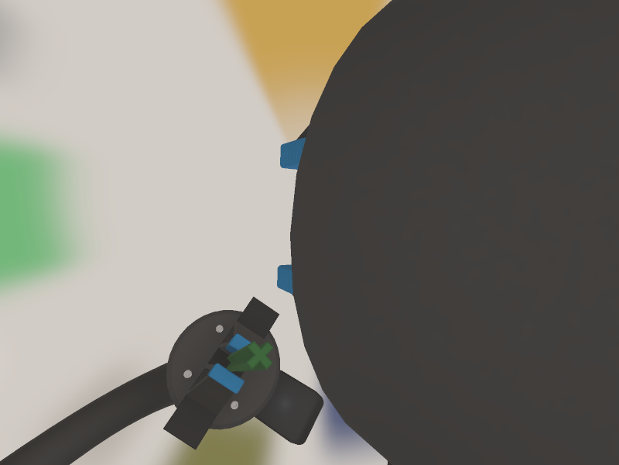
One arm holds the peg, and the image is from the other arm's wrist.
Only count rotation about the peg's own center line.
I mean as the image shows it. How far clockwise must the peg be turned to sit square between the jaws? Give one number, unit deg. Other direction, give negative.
-15

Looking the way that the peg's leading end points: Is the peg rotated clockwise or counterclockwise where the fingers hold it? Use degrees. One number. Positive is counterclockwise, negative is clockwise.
15

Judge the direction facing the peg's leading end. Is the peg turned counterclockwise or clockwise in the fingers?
Clockwise

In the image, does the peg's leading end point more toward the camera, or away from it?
Toward
